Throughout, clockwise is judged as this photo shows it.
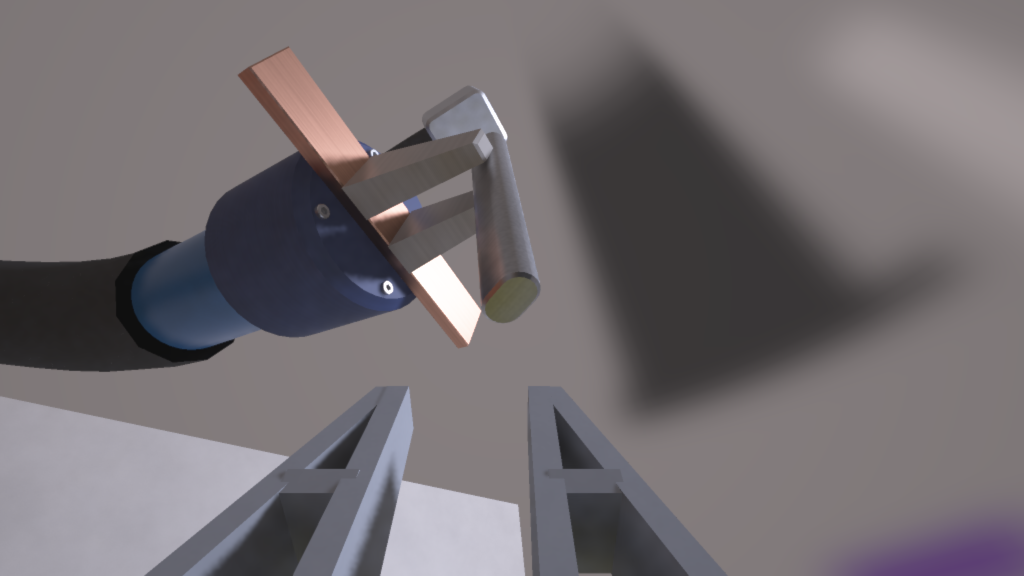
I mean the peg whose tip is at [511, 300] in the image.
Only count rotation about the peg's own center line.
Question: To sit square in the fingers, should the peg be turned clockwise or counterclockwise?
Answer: clockwise
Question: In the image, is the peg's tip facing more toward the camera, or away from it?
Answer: toward
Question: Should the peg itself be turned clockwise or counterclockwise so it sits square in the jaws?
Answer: clockwise
